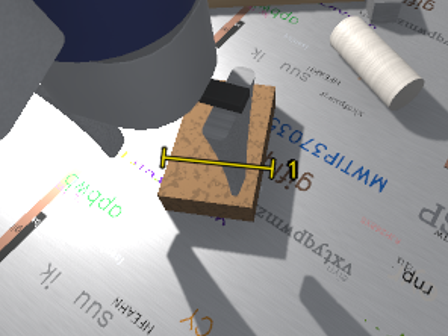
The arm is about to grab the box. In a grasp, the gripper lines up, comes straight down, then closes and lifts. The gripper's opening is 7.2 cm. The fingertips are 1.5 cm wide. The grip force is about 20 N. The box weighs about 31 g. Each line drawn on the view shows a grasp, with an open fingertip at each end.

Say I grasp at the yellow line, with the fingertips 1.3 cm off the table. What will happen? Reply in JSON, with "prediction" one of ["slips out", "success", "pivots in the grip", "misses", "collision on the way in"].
{"prediction": "success"}
